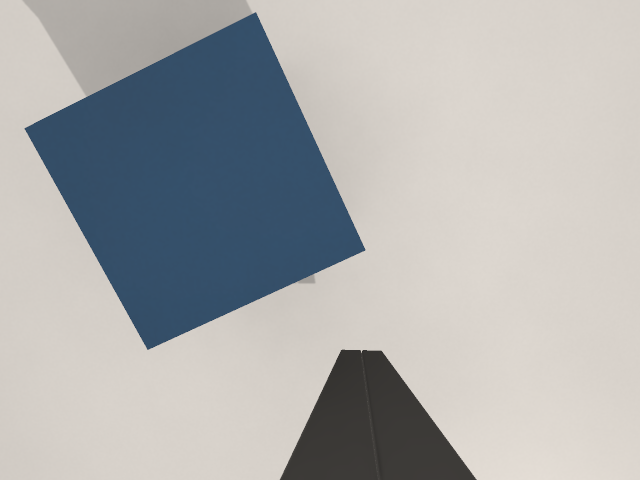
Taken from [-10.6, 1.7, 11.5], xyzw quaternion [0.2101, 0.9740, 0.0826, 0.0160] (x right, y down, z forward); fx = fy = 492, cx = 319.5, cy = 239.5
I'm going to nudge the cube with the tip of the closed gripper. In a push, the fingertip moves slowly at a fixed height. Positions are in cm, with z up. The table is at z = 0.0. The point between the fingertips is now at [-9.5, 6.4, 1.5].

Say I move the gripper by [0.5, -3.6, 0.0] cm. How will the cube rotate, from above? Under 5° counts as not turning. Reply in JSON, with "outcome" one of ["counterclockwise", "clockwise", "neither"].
{"outcome": "neither"}
